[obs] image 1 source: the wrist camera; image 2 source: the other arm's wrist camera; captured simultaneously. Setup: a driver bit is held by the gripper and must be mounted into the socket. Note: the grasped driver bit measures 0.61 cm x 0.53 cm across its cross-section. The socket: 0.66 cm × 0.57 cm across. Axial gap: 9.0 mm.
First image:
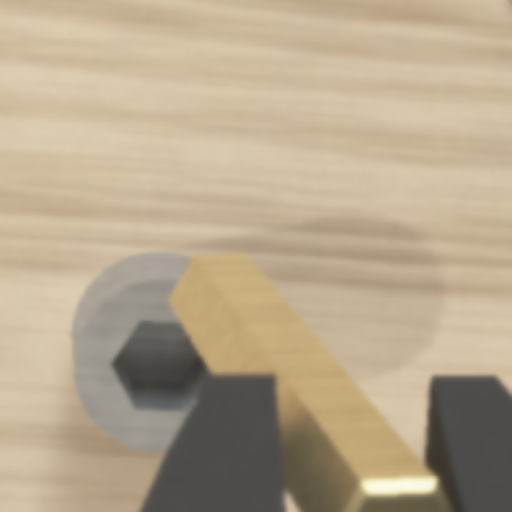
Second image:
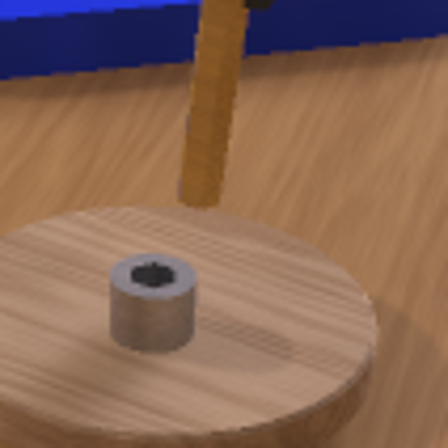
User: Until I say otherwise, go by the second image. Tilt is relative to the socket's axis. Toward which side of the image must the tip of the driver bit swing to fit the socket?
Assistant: Right

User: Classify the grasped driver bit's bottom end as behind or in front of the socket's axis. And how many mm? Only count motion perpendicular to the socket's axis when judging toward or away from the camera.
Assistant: 4.6 mm behind

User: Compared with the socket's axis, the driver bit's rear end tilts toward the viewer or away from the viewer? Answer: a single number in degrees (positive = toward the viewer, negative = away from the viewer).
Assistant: +3

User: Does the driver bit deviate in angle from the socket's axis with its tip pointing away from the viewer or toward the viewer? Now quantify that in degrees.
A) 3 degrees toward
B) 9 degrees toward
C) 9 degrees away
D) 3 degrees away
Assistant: D

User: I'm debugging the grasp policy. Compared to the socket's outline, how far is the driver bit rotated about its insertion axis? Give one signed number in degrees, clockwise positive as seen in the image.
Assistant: -4°

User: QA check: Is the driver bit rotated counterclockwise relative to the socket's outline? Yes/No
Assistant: Yes
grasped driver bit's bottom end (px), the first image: [219, 297]
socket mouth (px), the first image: [163, 366]
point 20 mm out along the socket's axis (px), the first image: [183, 456]
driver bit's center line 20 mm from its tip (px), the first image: [285, 389]
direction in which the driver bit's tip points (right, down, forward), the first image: [-0.19, -0.28, 0.94]
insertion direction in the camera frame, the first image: [-0.10, -0.27, 0.96]
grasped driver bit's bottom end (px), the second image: [197, 199]
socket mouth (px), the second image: [153, 275]
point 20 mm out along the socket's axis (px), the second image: [159, 135]
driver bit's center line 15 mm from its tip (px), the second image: [212, 95]
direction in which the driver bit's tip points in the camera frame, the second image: [-0.13, 0.76, 0.64]
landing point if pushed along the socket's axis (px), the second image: [194, 259]
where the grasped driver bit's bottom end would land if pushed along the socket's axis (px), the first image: [207, 266]

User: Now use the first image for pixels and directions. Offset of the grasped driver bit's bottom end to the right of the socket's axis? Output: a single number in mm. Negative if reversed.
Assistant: +2.8

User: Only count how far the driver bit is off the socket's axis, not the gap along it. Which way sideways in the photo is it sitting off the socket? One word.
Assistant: right
